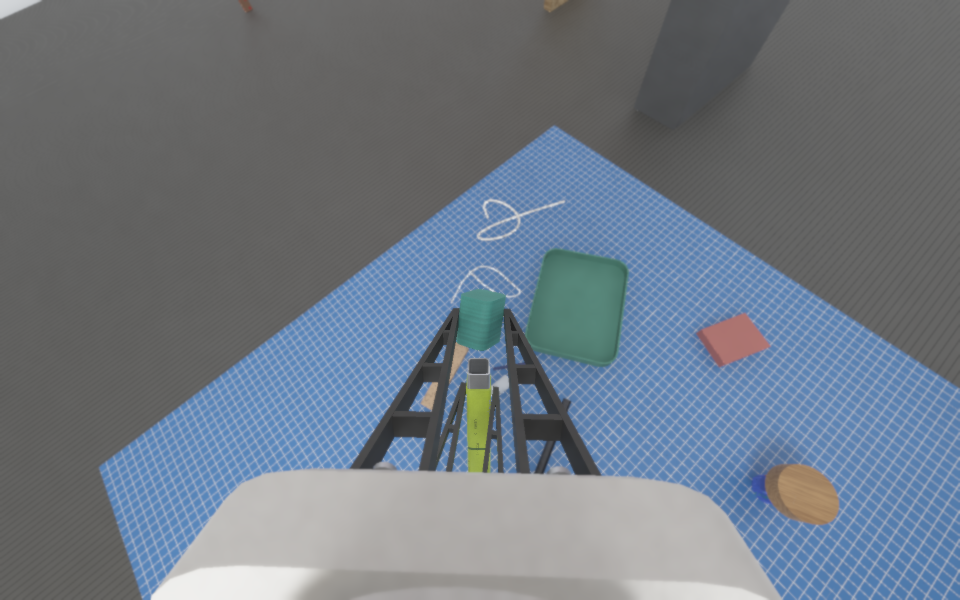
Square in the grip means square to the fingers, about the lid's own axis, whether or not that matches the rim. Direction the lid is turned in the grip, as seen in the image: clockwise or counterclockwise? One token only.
clockwise
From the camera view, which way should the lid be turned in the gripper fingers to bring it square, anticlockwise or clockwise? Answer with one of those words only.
anticlockwise
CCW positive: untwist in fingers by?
+27°
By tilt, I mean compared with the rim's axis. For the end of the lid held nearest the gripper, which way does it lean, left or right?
right
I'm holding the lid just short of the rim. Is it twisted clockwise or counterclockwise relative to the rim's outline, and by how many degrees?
Clockwise, 29 degrees.
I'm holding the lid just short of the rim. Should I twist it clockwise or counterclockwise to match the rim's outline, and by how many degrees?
Counterclockwise, 29 degrees.
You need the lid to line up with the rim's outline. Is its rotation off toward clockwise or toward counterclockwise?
It's off toward clockwise.
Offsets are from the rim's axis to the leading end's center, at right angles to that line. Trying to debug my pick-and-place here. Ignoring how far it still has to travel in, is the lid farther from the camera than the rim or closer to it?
Closer
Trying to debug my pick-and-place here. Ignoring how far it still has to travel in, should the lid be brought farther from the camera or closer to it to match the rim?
Farther
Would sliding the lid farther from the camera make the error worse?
No
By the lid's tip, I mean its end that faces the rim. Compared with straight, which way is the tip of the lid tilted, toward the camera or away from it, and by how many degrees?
Toward the camera, 8°
